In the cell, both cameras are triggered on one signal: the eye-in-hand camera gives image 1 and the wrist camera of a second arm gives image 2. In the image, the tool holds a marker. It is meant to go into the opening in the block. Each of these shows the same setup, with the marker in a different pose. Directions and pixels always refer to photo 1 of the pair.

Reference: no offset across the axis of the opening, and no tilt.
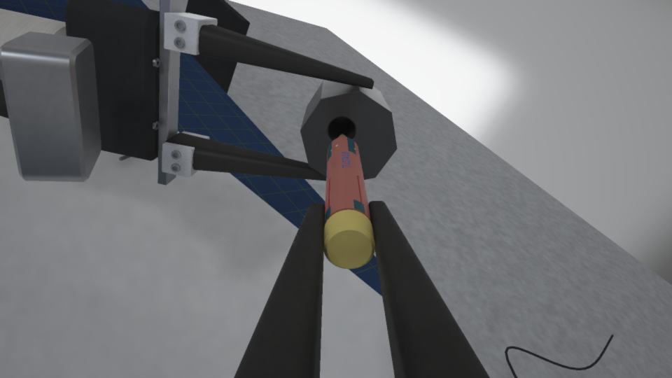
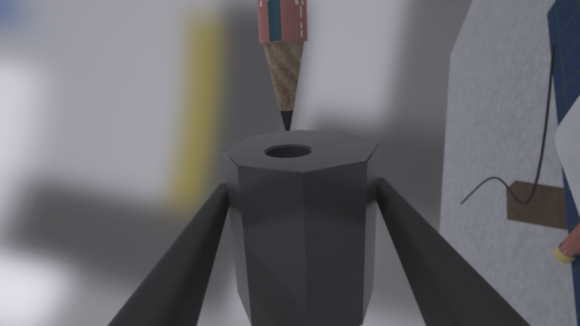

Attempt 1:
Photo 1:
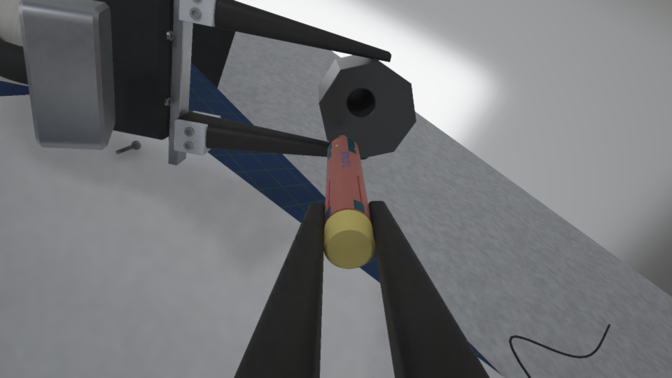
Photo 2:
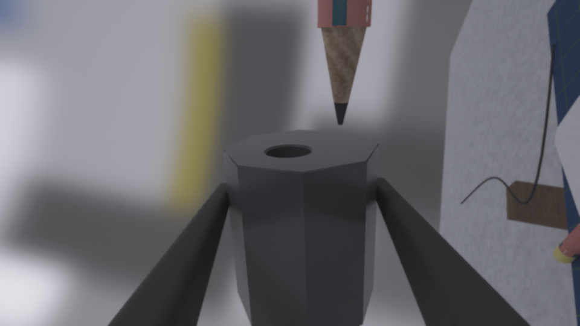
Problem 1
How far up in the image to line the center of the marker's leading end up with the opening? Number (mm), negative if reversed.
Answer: 13.7

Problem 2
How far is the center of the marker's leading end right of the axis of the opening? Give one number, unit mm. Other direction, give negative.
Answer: -10.2

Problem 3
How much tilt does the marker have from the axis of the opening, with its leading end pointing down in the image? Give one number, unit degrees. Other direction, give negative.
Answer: -1

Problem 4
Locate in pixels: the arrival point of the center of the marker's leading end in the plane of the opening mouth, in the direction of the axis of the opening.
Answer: (341, 130)

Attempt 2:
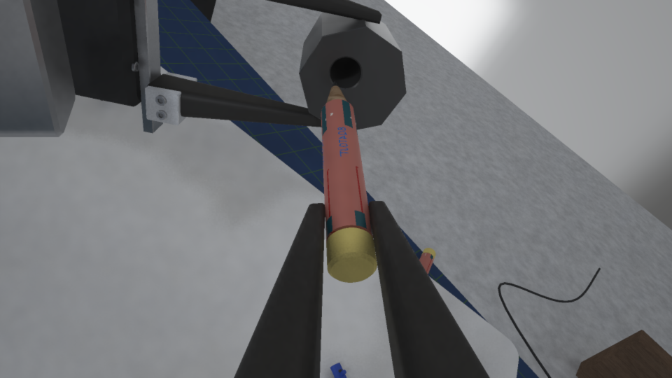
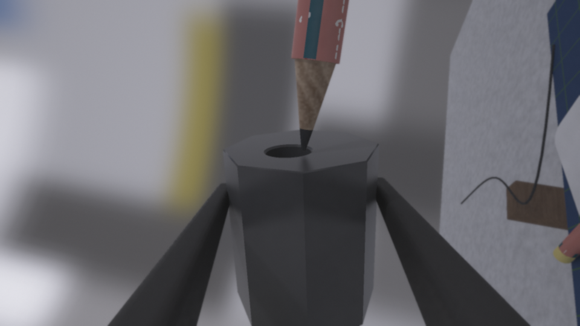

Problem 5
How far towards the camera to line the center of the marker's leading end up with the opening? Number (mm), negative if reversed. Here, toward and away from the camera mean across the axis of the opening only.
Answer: 3.2

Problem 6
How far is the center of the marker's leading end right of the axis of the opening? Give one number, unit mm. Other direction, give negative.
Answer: -5.5

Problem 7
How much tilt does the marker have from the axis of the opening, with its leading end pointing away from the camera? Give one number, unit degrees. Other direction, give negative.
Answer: -10

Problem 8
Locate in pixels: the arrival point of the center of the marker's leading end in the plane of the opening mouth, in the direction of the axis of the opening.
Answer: (334, 81)

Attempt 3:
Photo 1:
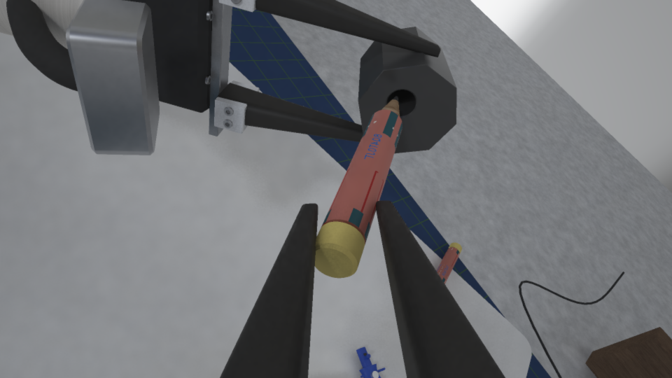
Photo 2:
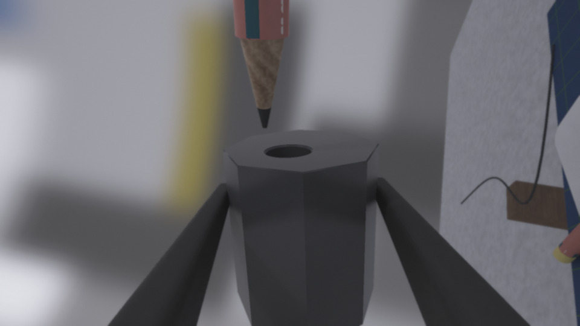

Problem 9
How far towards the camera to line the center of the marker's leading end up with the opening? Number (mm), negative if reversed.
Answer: -8.1

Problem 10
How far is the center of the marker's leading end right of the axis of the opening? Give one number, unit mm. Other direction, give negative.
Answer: -1.9

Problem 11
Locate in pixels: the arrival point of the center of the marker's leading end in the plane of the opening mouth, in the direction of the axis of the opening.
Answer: (395, 89)

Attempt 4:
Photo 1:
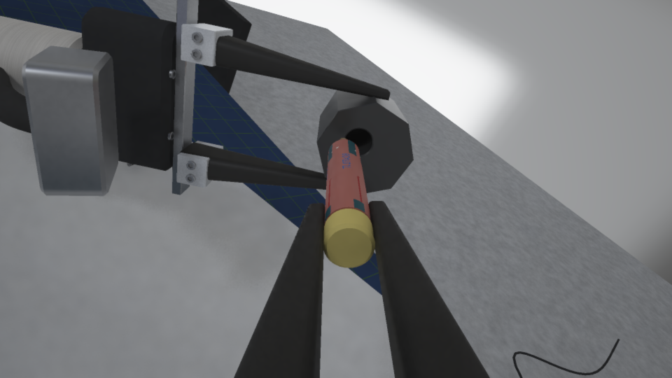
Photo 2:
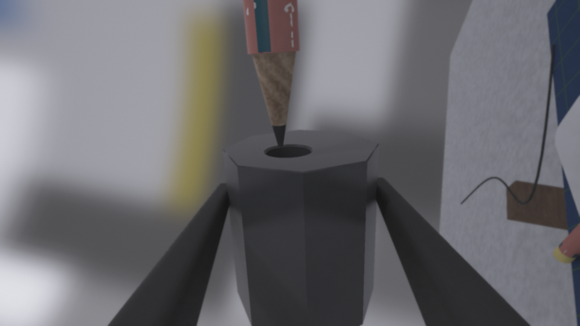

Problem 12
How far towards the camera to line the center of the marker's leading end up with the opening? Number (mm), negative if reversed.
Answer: -4.7

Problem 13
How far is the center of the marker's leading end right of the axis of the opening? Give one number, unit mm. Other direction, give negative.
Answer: -7.6

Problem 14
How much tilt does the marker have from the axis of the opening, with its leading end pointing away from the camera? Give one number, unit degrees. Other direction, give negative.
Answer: 1

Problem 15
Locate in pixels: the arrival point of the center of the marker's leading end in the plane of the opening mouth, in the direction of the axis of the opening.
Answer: (342, 135)

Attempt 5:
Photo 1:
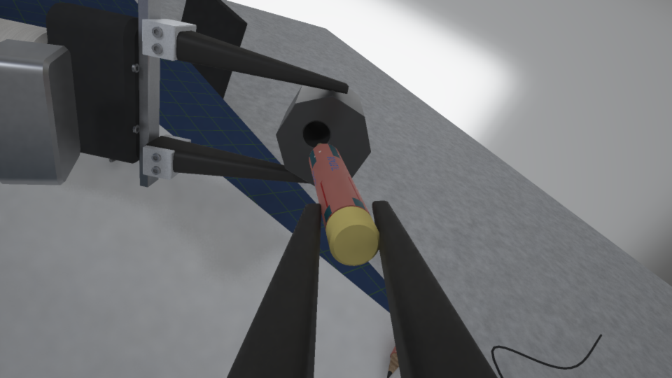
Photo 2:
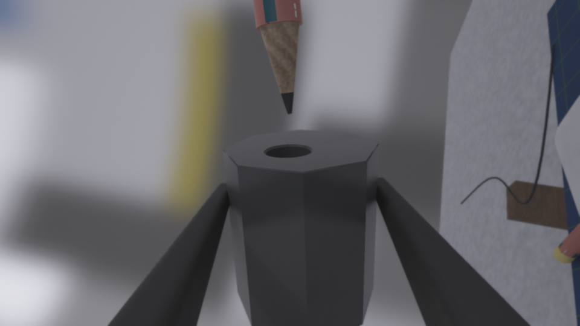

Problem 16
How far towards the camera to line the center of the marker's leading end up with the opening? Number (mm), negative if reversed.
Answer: 1.0

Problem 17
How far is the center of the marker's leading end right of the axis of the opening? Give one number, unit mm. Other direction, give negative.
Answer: 1.9

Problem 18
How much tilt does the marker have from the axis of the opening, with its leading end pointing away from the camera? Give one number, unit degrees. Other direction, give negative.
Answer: 4

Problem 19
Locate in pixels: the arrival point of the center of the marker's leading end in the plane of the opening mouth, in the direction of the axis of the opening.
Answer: (319, 137)
